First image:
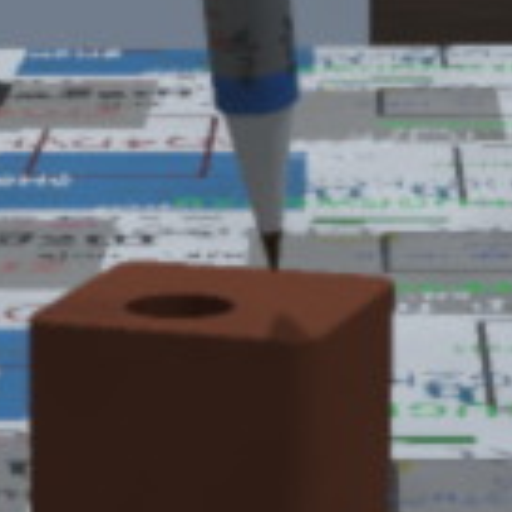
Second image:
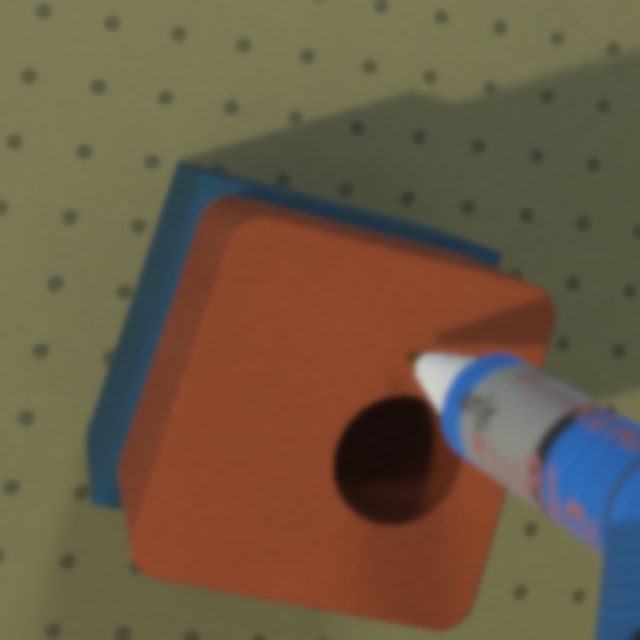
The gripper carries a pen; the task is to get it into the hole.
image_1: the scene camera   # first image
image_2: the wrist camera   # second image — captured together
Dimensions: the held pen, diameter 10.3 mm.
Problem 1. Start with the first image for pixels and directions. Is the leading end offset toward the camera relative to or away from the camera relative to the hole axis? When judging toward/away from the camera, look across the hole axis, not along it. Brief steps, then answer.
The first image: leading end at [274, 269], hole at [180, 306]
The second image: leading end at [410, 356], hole at [397, 460]
Let g be the gap along the axis, d the offset away from the first image's camera, and s the offset to the right in the first image
s ≈ 11.5 mm
In the first image it looks 4.4 mm out along the axis: 0.97 g + 0.22 d = 4.4
In the second image it looks 7.9 mm across the axis (right is positive): -0.77 d + 0.63 s = 7.9
Solving: g = 4.7 mm, d = -0.9 mm
Final answer: toward
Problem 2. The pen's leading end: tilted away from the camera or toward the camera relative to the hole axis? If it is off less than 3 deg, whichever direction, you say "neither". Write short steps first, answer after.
If it were straight, the pen would be seen about 78° from end-on
It's seen about 67° from end-on
Its rear end leans 78 - 67 = 11° toward the camera, so its leading end points away from the camera
Final answer: away
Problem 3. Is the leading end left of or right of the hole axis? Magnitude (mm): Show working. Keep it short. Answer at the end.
Leading end at [274, 269], hole at [180, 306]
Gap along the axis ≈ 4.7 mm
Pushed straight in, it lands at [274, 307]
Its miss has a component of 94.0 px right
Scale that way ≈ 8.16 px/mm
Offset = 94.0 / 8.16 = 11.5 mm
Final answer: right, 11.5 mm
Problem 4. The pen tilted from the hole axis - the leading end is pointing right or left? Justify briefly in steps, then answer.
Leading end at [274, 269]
30 mm back along its center line: [249, 30]
If it were straight, that would be at [277, 17]
The difference has a component of 28.2 px left
At about 8.48 px/mm, that's 28.2 / 8.48 = 3.3 mm
Its rear end leans asin(3.3 / 30) = 6° that way, so its leading end points right
Final answer: right
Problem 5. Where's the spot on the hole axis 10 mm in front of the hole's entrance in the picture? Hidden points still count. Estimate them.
[180, 224]
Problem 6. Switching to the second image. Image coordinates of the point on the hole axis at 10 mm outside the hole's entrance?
[415, 478]
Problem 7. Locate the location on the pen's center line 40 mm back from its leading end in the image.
[577, 460]
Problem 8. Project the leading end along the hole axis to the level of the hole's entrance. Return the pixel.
[402, 350]
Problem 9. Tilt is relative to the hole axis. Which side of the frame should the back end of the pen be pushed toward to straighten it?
Left
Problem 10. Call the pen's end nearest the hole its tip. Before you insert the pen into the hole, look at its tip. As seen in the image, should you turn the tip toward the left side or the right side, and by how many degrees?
The right side, 11 degrees
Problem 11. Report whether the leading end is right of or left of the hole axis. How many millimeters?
right, 0.2 mm
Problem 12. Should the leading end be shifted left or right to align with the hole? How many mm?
left, 0.2 mm
